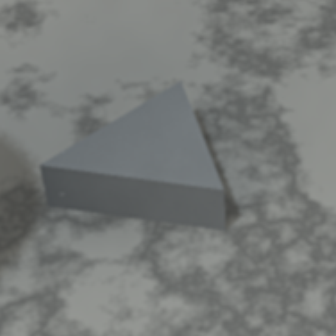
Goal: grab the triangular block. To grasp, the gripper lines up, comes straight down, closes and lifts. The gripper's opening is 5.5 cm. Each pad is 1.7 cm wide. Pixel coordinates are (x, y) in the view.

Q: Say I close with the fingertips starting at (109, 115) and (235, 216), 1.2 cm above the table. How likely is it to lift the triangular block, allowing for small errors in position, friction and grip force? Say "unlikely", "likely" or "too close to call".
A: likely
